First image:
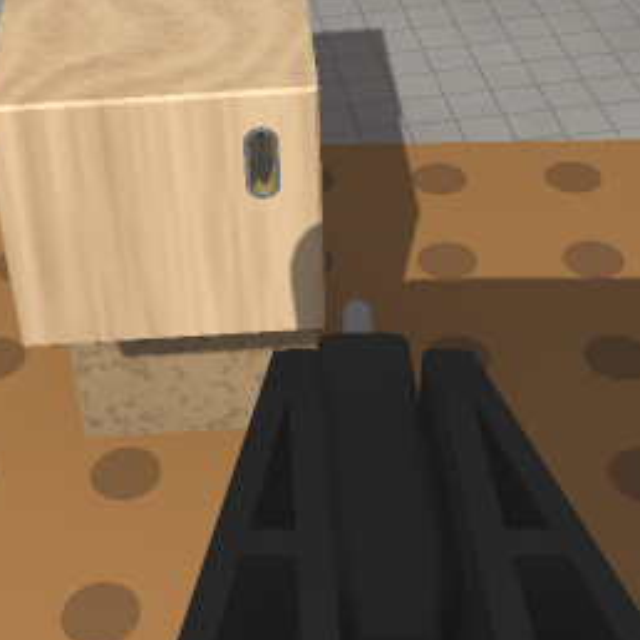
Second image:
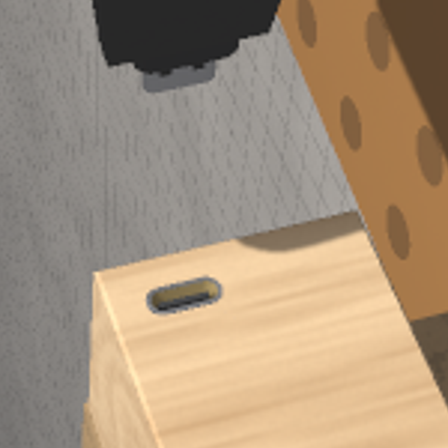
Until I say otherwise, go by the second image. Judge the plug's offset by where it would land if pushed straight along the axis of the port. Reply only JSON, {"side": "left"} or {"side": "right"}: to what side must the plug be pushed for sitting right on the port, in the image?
{"side": "right"}

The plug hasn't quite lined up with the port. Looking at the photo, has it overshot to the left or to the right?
It has overshot to the left.

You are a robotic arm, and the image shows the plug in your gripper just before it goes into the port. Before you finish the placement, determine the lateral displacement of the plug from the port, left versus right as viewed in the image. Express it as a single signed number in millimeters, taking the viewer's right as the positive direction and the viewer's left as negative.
-3.5 mm

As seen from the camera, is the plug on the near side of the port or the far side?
far

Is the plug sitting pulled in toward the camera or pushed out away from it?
Pushed out away from the camera, 7.2 mm.
